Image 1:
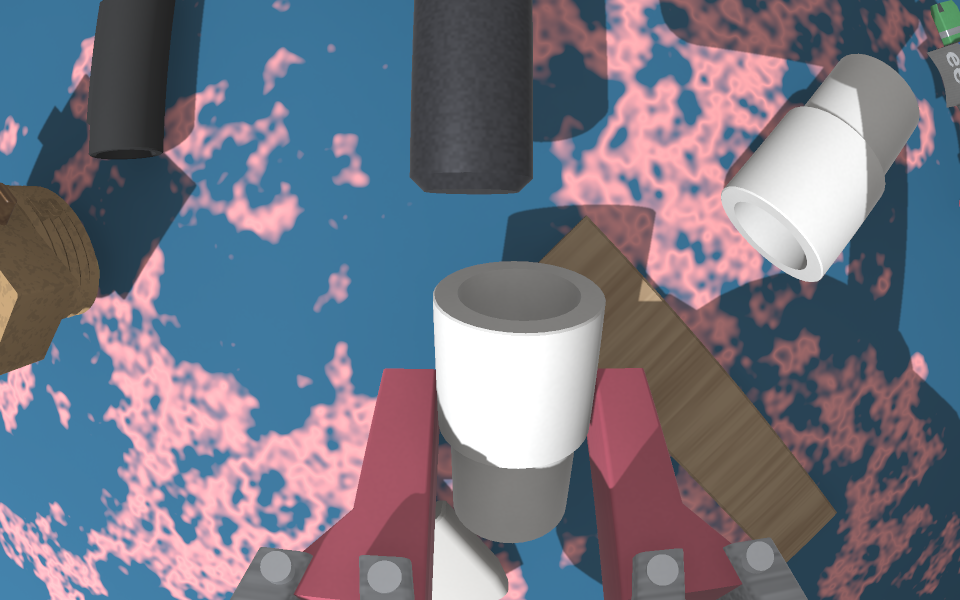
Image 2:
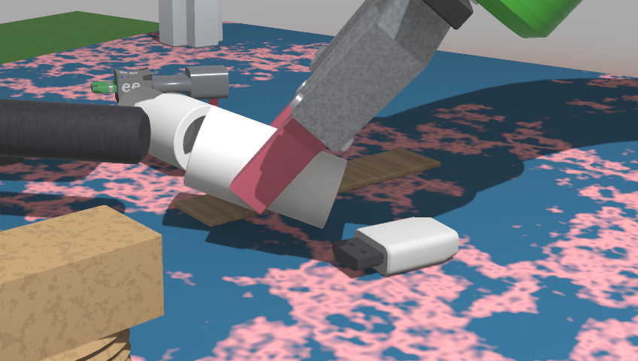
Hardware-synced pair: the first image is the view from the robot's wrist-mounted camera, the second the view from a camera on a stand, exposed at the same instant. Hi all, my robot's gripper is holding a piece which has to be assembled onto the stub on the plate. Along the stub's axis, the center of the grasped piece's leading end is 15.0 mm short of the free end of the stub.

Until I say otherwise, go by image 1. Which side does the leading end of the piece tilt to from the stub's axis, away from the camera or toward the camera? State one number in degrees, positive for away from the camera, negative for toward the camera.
-17
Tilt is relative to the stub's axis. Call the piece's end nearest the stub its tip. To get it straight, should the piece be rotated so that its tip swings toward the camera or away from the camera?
Away from the camera
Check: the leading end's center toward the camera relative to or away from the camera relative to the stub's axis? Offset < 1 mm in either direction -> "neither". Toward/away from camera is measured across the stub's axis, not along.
away
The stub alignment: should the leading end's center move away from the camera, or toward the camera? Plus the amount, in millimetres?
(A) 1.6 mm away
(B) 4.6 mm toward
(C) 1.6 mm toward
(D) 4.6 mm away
B
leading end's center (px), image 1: [519, 292]
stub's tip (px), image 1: [471, 191]
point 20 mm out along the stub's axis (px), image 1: [470, 329]
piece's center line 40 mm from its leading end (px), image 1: [510, 480]
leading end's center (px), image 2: [198, 145]
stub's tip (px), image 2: [144, 136]
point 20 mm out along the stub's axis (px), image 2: [209, 139]
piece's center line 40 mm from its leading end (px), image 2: [319, 188]
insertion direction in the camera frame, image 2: [-0.99, -0.06, 0.09]
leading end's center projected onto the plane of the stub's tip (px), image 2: [151, 142]
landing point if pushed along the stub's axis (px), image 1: [520, 194]
